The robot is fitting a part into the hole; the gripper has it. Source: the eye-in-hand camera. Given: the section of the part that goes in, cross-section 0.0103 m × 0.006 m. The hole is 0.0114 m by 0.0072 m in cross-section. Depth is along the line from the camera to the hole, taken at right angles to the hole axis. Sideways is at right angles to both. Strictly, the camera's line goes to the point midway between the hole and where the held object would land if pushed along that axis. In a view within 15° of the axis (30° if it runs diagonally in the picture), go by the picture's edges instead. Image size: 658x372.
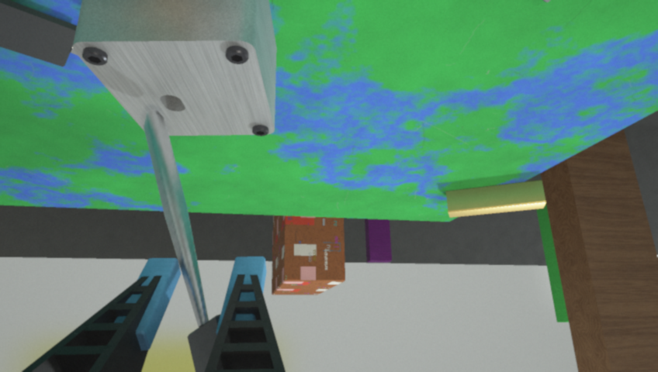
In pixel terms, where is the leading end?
(151, 114)
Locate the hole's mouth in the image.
(172, 103)
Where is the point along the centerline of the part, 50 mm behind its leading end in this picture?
(184, 247)
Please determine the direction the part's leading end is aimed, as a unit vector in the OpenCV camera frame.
[-0.33, -0.90, 0.30]
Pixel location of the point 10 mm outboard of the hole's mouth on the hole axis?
(170, 128)
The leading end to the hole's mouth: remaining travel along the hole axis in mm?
4.9 mm
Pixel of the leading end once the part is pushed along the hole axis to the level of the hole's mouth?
(153, 102)
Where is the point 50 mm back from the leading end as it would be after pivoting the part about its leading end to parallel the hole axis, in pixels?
(133, 256)
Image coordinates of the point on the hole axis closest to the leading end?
(171, 115)
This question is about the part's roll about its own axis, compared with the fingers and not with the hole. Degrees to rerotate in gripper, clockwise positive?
-31°
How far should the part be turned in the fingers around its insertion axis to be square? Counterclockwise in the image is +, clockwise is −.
31°
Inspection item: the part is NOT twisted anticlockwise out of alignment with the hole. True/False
True
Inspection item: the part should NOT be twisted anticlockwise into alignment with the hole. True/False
False
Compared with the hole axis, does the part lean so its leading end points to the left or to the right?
left
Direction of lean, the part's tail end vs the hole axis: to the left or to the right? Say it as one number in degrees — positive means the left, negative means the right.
-17
